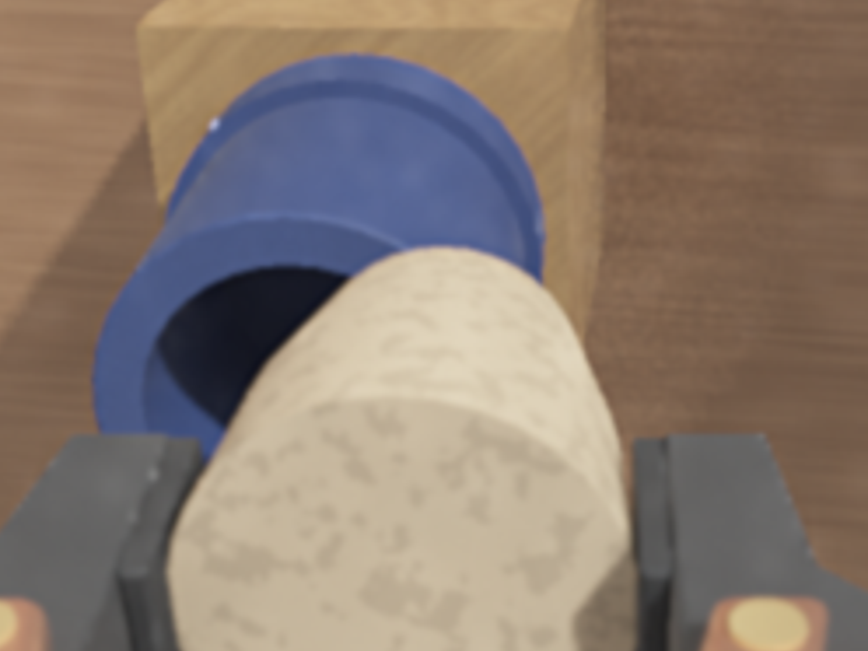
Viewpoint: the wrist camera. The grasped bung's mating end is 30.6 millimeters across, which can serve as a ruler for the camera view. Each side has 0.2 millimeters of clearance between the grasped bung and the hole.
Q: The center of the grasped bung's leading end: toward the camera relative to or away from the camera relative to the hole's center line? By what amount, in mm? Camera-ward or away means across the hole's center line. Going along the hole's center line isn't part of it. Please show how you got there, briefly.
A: Leading end at (447, 376), hole at (302, 414)
Gap along the axis ≈ 9.5 mm
Pushed straight in, it lands at (455, 334)
Its miss has a component of 118.7 px toward the camera
Scale that way ≈ 9.4 px/mm
Offset = 118.7 / 9.4 = 12.6 mm
So: toward, 12.6 mm
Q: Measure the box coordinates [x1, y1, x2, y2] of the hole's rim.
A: [142, 265, 460, 550]
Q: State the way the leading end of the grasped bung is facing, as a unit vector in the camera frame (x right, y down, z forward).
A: [0.00, -0.50, 0.87]
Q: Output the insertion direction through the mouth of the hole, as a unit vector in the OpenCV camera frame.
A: [0.00, -0.50, 0.87]
